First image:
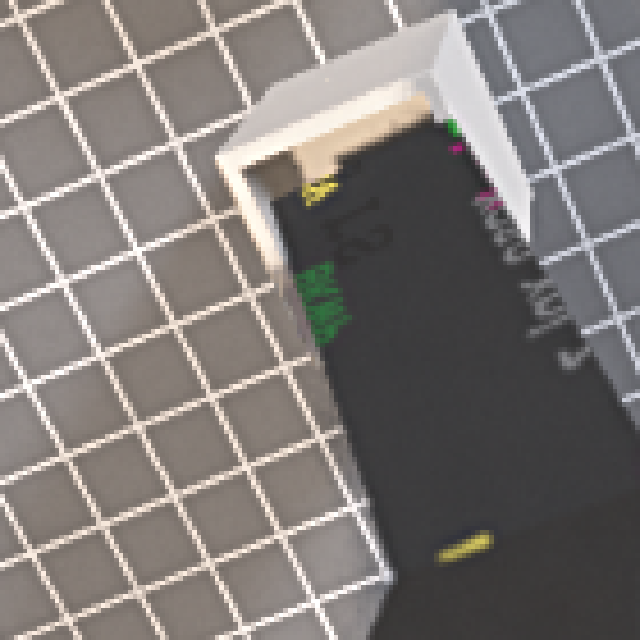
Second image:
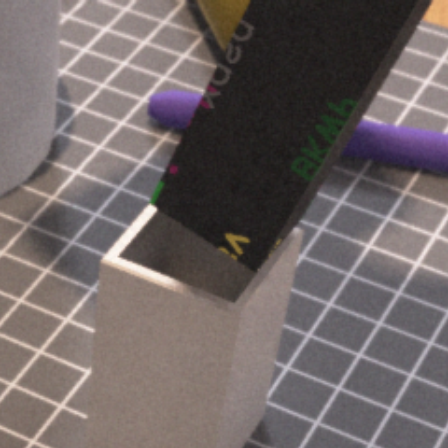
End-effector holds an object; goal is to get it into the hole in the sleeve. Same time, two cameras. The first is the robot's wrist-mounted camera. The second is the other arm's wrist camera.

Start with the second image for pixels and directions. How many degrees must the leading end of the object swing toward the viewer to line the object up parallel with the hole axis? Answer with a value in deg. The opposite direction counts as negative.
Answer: -4
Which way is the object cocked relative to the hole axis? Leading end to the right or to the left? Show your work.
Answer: Leading end at (226, 212)
30 mm back along its center line: (325, 33)
If it were straight, that would be at (257, 23)
The difference has a component of 69.3 px to the right
At about 7.93 px/mm, that's 69.3 / 7.93 = 8.7 mm
Its rear end leans asin(8.7 / 30) = 17° that way, so its leading end points to the left
=> left
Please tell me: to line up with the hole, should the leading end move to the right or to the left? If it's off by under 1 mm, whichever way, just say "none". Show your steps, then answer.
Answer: Leading end at (226, 212), hole at (203, 243)
Gap along the axis ≈ 4.7 mm
Pushed straight in, it lands at (221, 238)
Its miss has a component of 17.1 px to the right
Scale that way ≈ 6.97 px/mm
Offset = 17.1 / 6.97 = 2.5 mm
=> left
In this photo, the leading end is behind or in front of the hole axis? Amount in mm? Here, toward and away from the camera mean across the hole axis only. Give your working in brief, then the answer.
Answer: The second image: leading end at (226, 212), hole at (203, 243)
The first image: leading end at (400, 241), hole at (372, 222)
Let g be the gap along the axis, d the offset away from the second image's camera, and s the offset to the right in the second image
s ≈ 2.5 mm
In the second image it looks 4.7 mm out along the axis: 0.78 g + 0.63 d = 4.7
In the first image it looks 0.7 mm out along the axis: 0.25 g - 0.87 d + 0.43 s = 0.7
Solving: g = 4.6 mm, d = 1.8 mm
=> 1.8 mm behind
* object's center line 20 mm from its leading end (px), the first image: (445, 338)
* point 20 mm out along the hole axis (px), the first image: (351, 278)
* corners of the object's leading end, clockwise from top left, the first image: (268, 201), (452, 115), (525, 278), (351, 360)
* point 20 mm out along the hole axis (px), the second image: (221, 126)
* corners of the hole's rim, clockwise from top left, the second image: (175, 188), (288, 230), (234, 303), (117, 256)
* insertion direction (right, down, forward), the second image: [-0.03, 0.65, 0.76]
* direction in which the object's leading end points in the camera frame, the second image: [-0.32, 0.62, 0.71]
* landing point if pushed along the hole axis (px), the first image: (404, 228)
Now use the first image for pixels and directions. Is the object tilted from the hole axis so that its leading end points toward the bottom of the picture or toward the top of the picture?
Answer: up
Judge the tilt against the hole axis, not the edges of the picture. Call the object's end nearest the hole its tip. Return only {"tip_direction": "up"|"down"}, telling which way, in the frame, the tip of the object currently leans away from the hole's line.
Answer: {"tip_direction": "up"}
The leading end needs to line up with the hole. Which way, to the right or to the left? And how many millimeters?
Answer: 2.9 mm left
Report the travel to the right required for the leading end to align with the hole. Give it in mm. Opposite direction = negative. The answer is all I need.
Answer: -2.9
